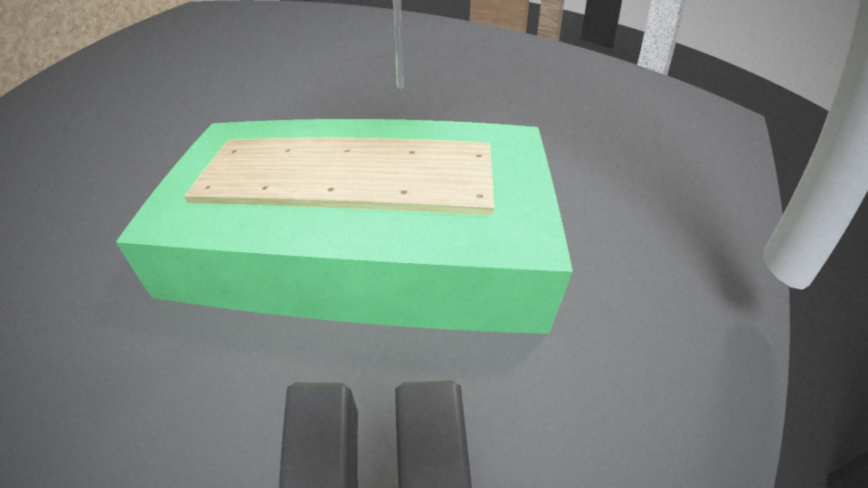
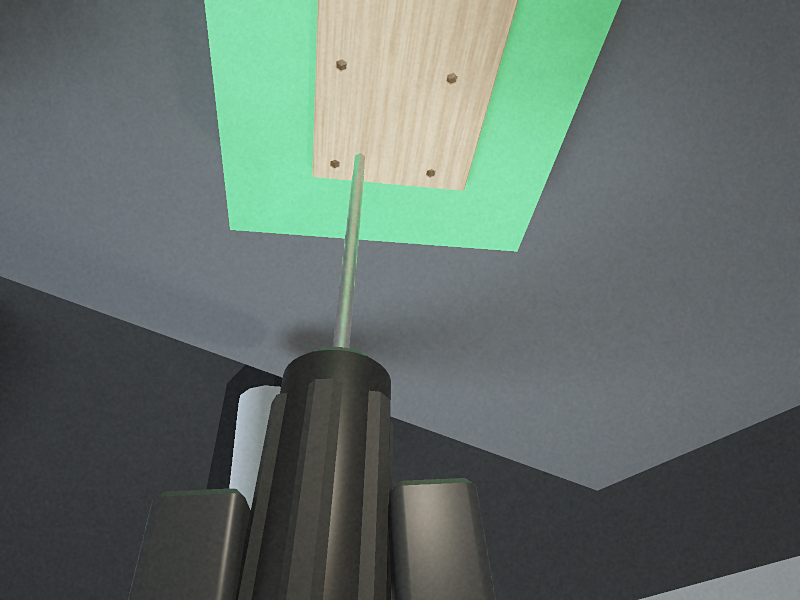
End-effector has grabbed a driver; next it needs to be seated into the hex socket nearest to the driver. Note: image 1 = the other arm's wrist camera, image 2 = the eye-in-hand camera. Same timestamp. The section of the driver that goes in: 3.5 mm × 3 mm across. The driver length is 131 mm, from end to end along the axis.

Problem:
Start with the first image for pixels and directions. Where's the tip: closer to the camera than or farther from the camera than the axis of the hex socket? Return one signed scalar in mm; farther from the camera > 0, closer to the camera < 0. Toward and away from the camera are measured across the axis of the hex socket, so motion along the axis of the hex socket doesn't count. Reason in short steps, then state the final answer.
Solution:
The first image: tip at (400,87), hex socket at (403,191)
The second image: tip at (360,157), hex socket at (341,65)
Let g be the gap along the axis, d the offset away from the first image's camera, and s the offset to the right in the first image
s ≈ 0.6 mm
In the first image it looks 52.3 mm out along the axis: 0.79 g + 0.61 d = 52.3
In the second image it looks 6.6 mm across the axis (right is positive): 0.99 d + 0.13 s = 6.6
Solving: g = 61.1 mm, d = 6.6 mm
Final answer: 6.6
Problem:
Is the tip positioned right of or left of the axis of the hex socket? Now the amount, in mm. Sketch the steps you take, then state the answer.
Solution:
Tip at (400,87), hex socket at (403,191)
Gap along the axis ≈ 60.8 mm
Pushed straight in, it lands at (404,184)
Its miss has a component of 1.0 px right
Scale that way ≈ 1.75 px/mm
Offset = 1.0 / 1.75 = 0.6 mm
Final answer: 0.6 mm right
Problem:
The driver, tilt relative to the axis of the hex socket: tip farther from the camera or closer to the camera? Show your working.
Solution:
Tip at (400,87)
30 mm back along its center line: (398,31)
If it were straight, that would be at (398,30)
The difference has a component of 1.0 px closer to the camera
At about 0.55 px/mm, that's 1.0 / 0.55 = 1.8 mm
Its back end leans asin(1.8 / 30) = 3° that way, so its tip points farther from the camera
Final answer: Farther
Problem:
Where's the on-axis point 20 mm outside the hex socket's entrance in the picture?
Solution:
(402,162)
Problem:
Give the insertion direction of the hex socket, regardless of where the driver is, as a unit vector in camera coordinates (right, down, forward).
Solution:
[-0.01, 0.71, 0.70]
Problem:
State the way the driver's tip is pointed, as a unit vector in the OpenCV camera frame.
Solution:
[0.00, 0.67, 0.74]
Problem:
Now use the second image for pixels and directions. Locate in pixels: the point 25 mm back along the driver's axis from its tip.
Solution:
(354,210)
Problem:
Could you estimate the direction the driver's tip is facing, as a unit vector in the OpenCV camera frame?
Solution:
[0.00, -0.74, 0.68]
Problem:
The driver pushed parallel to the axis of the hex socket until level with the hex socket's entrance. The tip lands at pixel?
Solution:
(359,66)
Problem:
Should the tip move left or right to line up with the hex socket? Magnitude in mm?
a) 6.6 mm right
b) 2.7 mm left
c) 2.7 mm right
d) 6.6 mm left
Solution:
d
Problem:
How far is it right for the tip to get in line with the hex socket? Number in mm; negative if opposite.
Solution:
-6.6
